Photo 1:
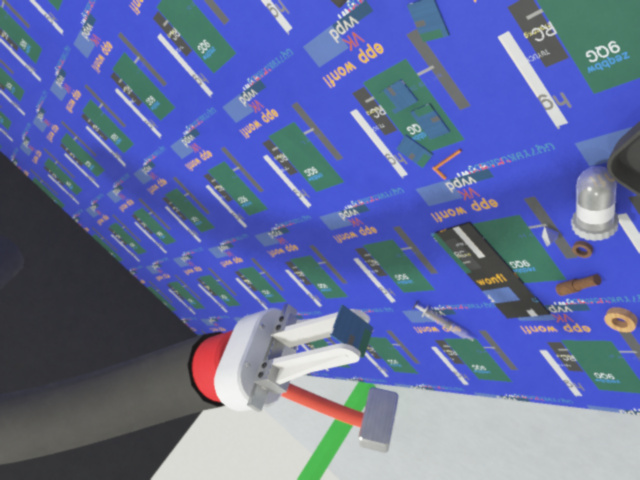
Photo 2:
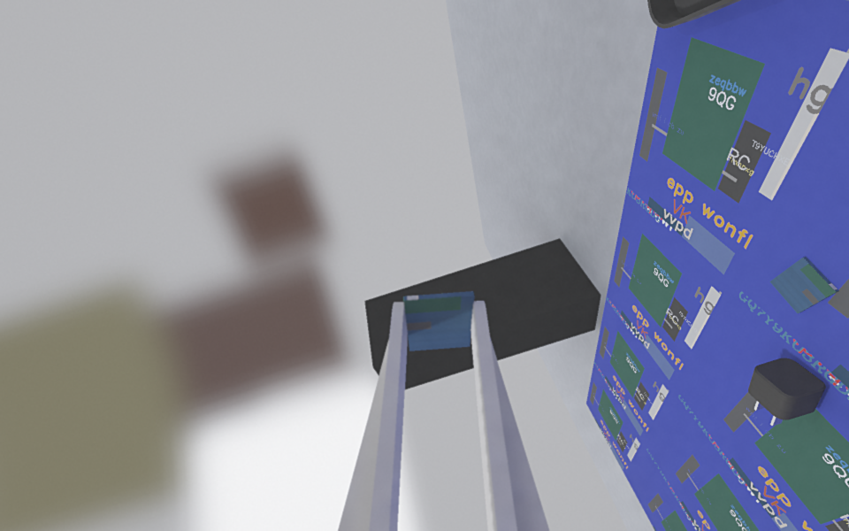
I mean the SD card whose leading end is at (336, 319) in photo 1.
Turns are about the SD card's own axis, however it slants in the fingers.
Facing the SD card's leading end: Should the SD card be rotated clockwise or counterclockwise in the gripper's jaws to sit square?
Counterclockwise

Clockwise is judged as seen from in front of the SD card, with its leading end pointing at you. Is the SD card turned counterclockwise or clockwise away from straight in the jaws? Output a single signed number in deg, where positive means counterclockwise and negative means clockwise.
-4

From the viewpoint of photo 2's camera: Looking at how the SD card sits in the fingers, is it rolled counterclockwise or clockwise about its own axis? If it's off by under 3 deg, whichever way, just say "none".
Counterclockwise

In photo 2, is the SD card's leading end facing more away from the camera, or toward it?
Away

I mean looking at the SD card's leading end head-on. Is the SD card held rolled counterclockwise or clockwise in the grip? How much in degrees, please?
Clockwise, 4 deg
